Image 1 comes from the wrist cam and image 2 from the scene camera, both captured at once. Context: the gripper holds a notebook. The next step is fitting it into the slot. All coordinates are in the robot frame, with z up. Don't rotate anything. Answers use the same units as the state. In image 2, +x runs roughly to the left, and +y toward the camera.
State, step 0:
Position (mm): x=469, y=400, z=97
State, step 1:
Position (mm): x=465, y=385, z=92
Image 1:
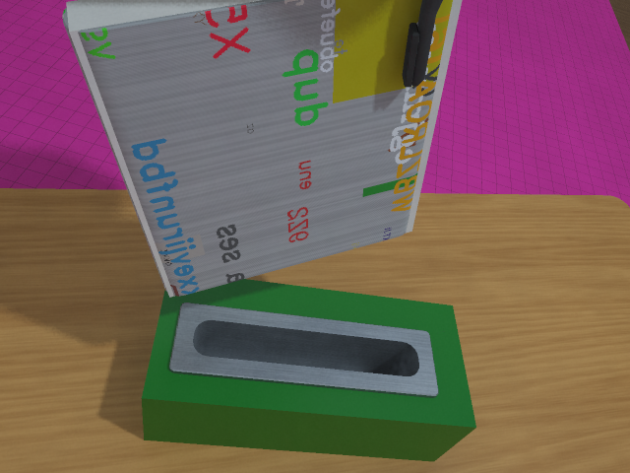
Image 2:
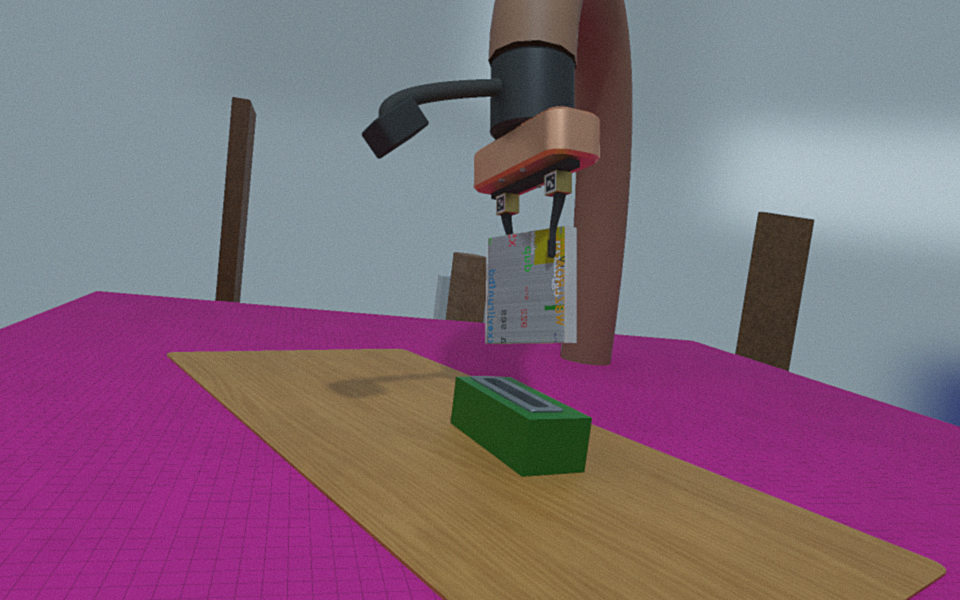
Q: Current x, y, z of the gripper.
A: x=465, y=385, z=92
